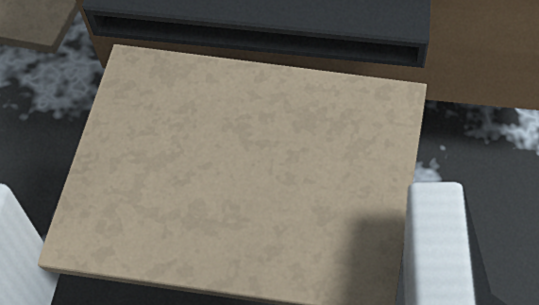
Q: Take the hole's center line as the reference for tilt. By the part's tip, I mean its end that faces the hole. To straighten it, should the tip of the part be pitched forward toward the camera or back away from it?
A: The tip should be pitched back away from the camera.
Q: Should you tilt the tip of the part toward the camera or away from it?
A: away
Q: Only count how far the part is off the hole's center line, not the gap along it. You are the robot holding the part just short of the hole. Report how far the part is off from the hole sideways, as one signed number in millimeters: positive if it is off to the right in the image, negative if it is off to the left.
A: +2.7 mm
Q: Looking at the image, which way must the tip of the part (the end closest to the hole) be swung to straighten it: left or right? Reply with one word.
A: left
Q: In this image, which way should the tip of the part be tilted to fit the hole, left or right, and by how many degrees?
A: Left, 3 degrees
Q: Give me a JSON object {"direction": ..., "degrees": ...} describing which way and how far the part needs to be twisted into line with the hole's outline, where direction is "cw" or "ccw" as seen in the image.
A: {"direction": "cw", "degrees": 3}
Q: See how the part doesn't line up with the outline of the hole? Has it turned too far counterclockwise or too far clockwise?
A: counterclockwise
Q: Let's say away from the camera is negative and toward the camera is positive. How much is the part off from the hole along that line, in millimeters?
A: -1.6 mm
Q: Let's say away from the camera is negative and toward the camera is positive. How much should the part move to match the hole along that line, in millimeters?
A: +1.6 mm
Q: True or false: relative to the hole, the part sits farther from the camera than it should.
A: True
